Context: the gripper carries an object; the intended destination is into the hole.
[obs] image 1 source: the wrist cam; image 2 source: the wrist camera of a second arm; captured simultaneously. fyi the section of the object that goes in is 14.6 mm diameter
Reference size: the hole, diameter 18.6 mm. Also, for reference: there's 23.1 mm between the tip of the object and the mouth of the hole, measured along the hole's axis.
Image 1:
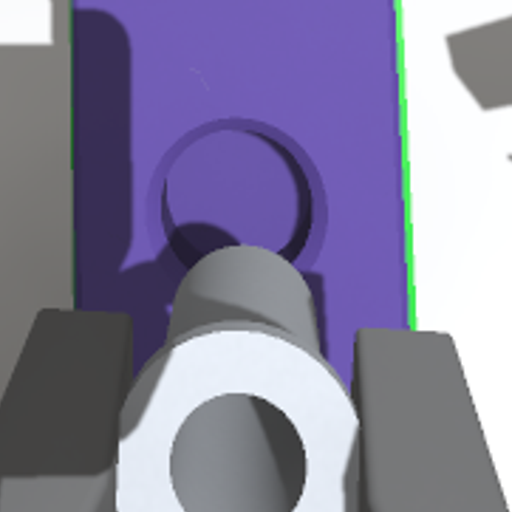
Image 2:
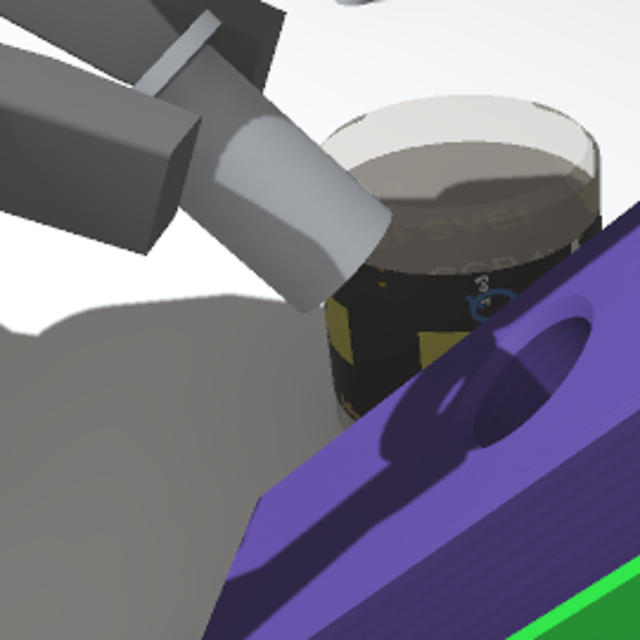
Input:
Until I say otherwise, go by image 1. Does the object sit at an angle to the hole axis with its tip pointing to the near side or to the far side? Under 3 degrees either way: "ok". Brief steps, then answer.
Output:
If it were straight, the object would be seen about 20° from end-on
It's seen about 20° from end-on
Its rear end leans 20 - 20 = 0°
Answer: ok

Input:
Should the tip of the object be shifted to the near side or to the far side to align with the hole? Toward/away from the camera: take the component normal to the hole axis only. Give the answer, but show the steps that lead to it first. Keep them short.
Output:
Image 1: tip at [243, 320], hole at [236, 212]
Image 2: tip at [344, 261], hole at [520, 371]
Let g be the gap along the axis, d the offset away from image 1's camera, and s the offset to the right in image 1
s ≈ 1.4 mm
In image 1 it looks 10.0 mm out along the axis: 0.27 g + 0.96 d - 0.02 s = 10.0
In image 2 it looks 21.9 mm out along the axis: 0.93 g + 0.2 d - 0.31 s = 21.9
Solving: g = 23.2 mm, d = 3.9 mm
Answer: Near side
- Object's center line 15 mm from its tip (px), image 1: [241, 386]
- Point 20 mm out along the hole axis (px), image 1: [232, 268]
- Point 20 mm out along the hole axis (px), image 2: [392, 254]
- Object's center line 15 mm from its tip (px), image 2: [241, 168]
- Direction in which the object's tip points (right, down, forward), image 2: [0.71, 0.67, 0.22]
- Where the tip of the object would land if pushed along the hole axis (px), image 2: [494, 395]
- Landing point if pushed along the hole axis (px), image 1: [246, 247]
